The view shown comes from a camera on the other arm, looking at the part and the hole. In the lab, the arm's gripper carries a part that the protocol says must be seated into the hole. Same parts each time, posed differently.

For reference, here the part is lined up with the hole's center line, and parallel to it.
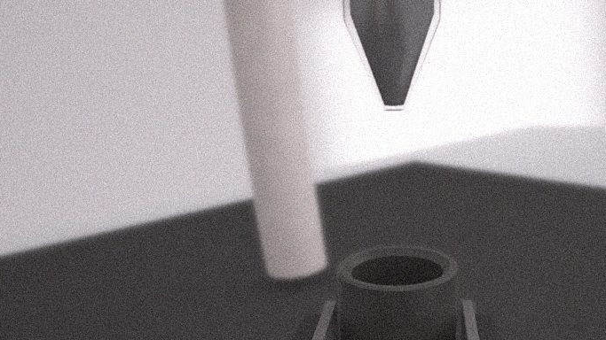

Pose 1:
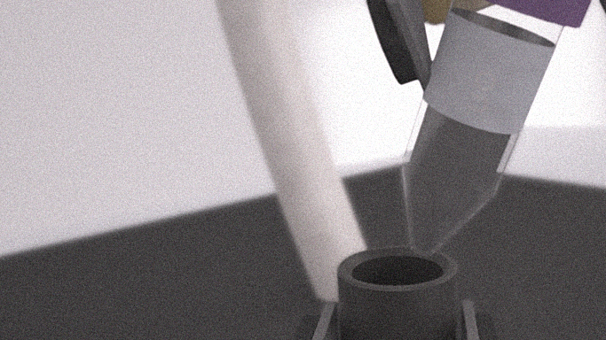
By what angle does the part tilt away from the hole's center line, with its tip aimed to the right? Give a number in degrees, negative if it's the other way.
-18
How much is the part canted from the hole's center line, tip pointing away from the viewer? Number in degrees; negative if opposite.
11
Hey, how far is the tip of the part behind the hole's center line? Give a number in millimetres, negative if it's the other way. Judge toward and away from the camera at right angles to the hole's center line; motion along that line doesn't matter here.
-6
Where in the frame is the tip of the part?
[421, 249]
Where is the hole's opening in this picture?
[397, 264]

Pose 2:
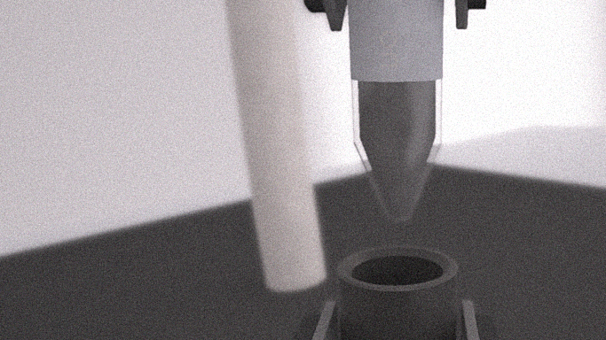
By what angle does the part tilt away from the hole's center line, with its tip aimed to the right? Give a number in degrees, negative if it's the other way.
0
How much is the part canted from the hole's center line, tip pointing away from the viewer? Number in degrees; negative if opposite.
0
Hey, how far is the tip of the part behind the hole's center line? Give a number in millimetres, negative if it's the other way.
3
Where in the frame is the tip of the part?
[398, 219]
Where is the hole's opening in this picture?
[397, 264]

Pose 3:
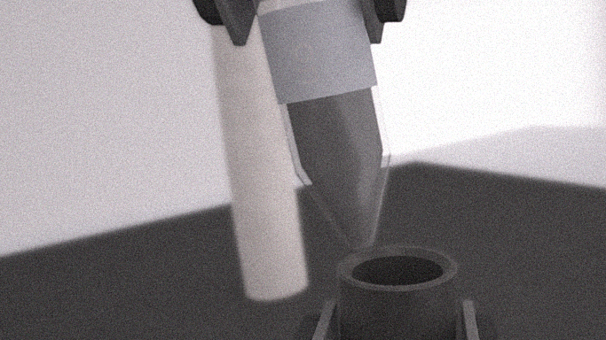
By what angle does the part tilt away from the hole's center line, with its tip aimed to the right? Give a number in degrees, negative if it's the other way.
10
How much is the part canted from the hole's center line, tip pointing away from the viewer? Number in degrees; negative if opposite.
-2
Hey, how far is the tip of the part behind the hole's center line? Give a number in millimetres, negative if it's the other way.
-7
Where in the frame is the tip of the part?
[361, 245]
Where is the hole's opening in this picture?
[397, 264]

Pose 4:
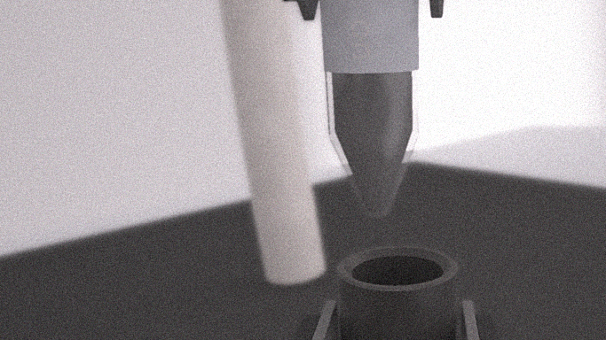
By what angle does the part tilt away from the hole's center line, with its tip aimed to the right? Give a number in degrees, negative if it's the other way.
0
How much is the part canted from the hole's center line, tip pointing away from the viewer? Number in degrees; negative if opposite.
1
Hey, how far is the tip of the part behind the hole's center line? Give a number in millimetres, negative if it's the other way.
2
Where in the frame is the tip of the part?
[377, 213]
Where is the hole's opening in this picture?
[397, 264]

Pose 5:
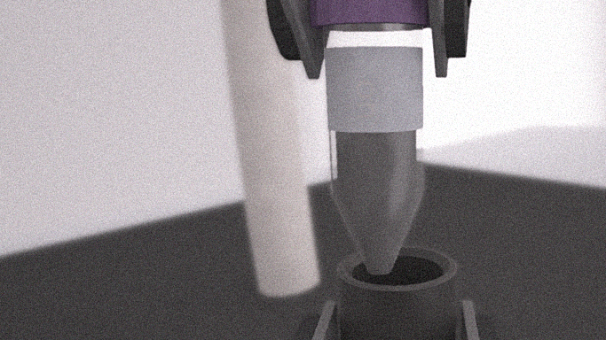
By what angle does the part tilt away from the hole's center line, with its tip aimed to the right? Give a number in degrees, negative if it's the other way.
0
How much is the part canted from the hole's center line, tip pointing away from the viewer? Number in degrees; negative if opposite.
-3
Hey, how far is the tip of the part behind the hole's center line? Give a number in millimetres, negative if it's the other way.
-3
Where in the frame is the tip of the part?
[379, 271]
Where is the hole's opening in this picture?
[397, 264]
